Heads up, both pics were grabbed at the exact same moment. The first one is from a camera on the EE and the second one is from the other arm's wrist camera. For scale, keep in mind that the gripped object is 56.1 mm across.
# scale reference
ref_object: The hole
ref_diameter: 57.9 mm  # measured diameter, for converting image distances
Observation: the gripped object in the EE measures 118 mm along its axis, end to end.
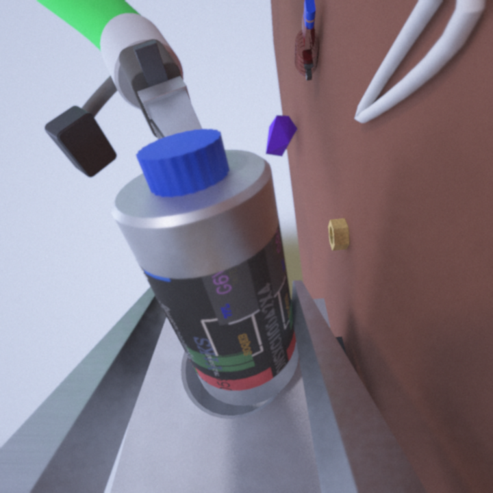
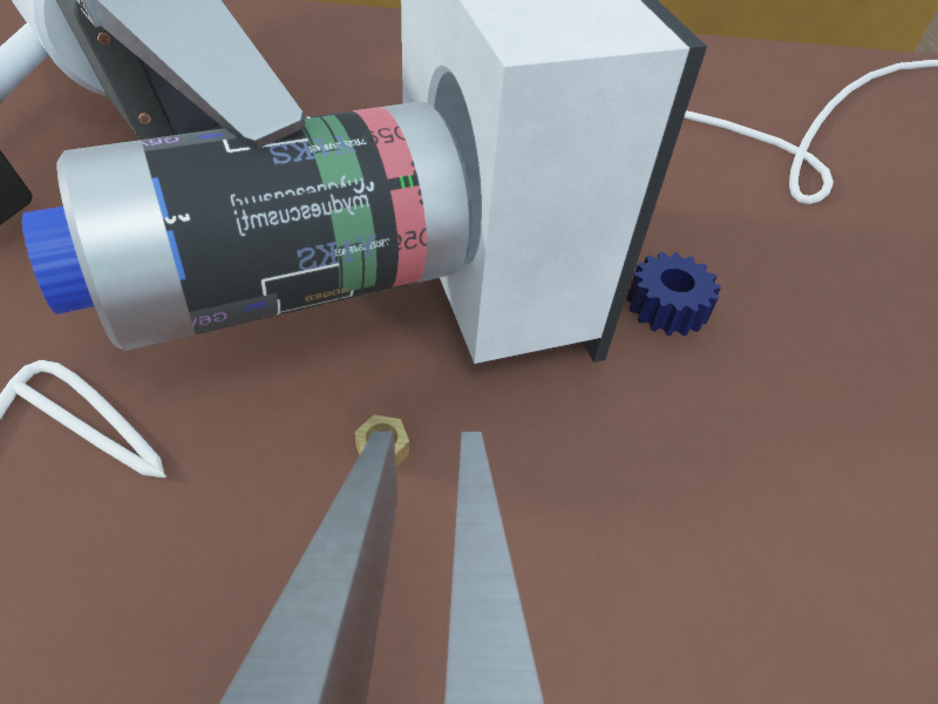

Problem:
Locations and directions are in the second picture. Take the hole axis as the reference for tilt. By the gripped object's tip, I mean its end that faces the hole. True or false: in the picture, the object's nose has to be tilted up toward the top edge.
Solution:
False
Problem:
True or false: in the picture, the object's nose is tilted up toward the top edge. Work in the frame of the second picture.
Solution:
True
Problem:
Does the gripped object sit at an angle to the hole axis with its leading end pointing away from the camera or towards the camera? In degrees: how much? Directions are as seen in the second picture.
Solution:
7.2° away
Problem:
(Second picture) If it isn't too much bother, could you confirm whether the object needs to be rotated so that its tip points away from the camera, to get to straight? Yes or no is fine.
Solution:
No
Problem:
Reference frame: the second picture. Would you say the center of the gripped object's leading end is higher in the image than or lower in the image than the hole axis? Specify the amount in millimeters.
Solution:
6.2 mm lower
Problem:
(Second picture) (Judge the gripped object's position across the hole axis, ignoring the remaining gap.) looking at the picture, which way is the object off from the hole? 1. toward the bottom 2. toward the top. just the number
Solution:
1
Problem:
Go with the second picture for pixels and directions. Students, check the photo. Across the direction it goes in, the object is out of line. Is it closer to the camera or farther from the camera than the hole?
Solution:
Farther
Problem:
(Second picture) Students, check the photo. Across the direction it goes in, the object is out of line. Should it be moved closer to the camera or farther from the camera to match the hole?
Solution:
Closer
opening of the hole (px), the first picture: [234, 358]
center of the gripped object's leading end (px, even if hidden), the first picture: [247, 355]
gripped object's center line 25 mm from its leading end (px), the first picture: [238, 326]
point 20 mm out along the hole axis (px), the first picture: [227, 340]
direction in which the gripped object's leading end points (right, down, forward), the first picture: [0.19, 0.79, 0.58]
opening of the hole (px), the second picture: [451, 168]
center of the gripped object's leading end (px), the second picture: [438, 190]
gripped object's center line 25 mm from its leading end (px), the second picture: [366, 203]
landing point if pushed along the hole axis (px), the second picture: [449, 188]
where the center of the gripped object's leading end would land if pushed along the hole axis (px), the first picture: [248, 358]
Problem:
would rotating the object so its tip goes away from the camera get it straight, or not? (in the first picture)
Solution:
yes
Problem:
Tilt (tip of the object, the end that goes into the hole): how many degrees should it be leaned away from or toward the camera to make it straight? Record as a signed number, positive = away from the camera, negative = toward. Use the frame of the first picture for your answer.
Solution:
7.5°
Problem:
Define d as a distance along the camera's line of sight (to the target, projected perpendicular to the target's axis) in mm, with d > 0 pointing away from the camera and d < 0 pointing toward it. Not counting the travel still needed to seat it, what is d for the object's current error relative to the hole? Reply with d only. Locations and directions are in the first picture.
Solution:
-3.4
